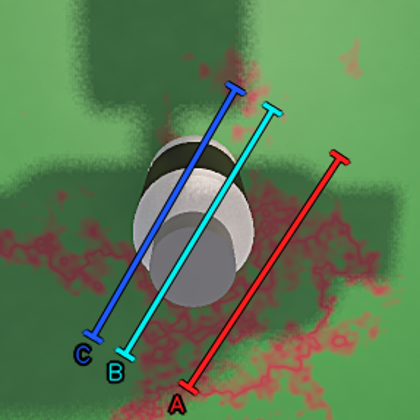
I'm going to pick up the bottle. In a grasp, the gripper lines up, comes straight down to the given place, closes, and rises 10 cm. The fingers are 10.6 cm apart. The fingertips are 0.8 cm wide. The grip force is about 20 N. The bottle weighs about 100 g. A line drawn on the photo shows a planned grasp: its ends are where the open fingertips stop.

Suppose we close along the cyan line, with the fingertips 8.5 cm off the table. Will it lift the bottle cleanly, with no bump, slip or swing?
Yes.
